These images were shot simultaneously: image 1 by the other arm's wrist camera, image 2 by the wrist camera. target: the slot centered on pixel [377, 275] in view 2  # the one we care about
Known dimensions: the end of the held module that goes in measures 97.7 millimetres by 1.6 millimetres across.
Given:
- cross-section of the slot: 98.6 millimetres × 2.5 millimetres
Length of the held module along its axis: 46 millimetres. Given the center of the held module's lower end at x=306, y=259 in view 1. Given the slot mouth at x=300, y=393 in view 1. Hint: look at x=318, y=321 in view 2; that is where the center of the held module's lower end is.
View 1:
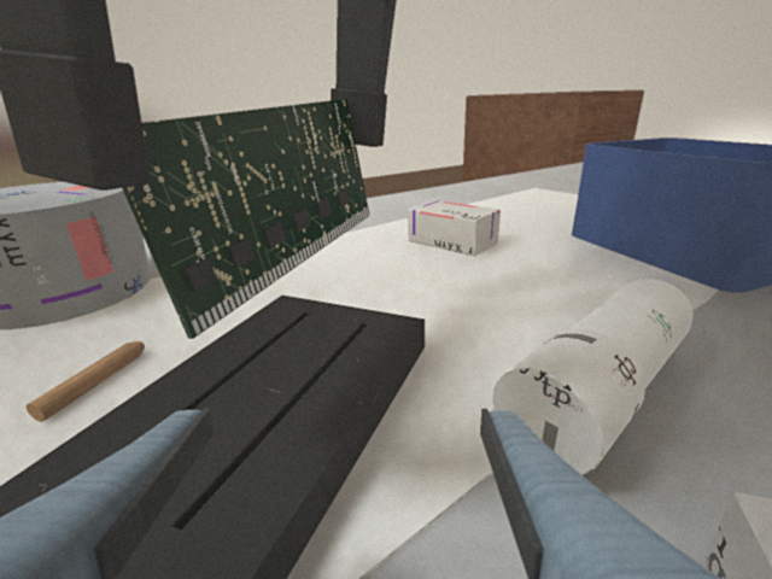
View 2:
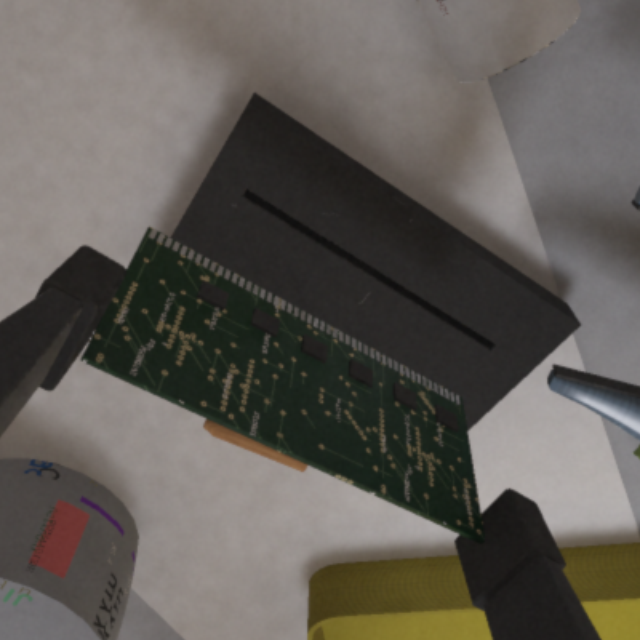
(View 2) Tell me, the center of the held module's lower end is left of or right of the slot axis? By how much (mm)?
Left, 17.6 mm

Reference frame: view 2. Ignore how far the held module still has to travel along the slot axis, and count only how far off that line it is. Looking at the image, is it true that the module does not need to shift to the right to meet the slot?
No

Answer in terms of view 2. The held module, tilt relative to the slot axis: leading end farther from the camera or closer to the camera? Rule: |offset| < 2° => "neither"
Closer

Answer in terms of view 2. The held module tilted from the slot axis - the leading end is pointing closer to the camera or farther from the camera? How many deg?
Closer, 7.8°

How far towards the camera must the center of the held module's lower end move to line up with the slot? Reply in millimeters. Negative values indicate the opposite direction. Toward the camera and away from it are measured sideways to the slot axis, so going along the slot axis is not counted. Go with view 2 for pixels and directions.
-7.9

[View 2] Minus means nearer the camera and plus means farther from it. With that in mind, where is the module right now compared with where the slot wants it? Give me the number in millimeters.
-7.9 mm

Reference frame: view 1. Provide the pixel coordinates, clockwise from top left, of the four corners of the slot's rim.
x=360, y=324, x=366, y=325, x=187, y=522, x=179, y=518

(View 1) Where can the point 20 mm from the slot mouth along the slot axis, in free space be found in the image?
x=292, y=341

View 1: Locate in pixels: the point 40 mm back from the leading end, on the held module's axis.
x=270, y=130

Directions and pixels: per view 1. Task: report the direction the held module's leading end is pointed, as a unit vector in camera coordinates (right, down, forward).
[0.17, 0.90, 0.40]

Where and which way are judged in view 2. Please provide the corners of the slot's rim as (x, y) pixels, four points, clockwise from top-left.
x=251, y=192, x=491, y=342, x=486, y=347, x=247, y=199

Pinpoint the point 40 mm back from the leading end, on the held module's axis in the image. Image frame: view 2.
x=307, y=439

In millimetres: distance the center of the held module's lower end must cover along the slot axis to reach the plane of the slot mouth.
39.5 mm

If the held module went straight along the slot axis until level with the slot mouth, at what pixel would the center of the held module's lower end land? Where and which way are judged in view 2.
x=320, y=256

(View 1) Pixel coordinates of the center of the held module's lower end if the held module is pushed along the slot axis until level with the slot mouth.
x=318, y=359
